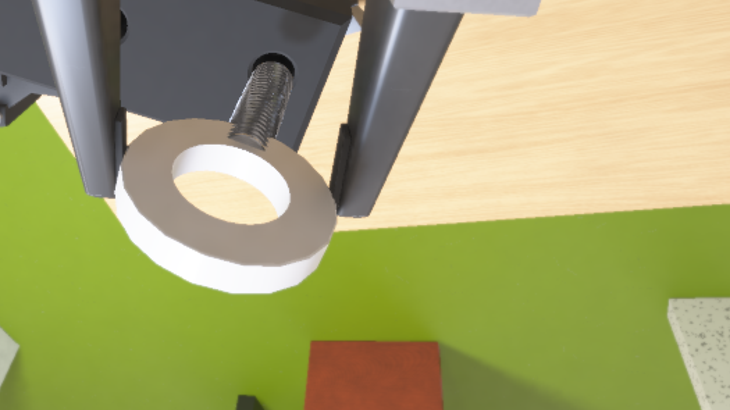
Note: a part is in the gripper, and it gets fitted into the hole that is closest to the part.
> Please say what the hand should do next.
Swing the part's back end 6 degrees right, pivoting on its tip. Shift the part 4.0 mm away from the camera. Then slide it straight in.

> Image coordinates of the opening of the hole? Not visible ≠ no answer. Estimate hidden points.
(272, 74)

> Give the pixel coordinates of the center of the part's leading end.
(272, 80)

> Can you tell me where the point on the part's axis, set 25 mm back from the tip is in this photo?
(251, 132)

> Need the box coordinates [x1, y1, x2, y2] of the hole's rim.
[251, 54, 294, 93]

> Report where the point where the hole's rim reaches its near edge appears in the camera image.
(275, 54)

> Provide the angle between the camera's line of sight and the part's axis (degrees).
26

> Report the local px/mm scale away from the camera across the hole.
3.6

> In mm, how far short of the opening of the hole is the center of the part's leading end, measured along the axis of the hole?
11.7 mm

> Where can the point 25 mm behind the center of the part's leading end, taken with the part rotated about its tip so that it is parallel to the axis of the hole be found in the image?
(265, 135)

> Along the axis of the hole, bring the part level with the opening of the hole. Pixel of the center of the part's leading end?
(275, 59)

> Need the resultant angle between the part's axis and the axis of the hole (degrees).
6
